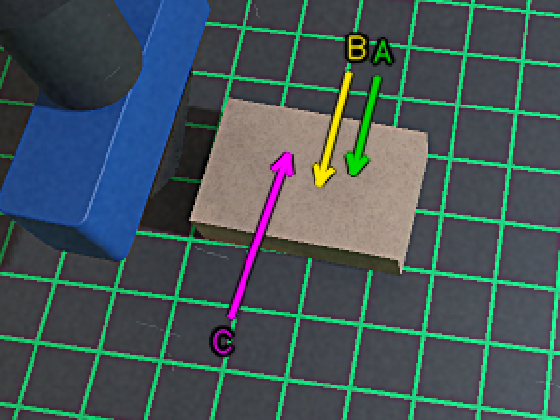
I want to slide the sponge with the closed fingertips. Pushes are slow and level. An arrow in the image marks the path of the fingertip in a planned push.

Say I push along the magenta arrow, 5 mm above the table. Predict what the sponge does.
It slides, and turns clockwise by about 40° (seen from above).
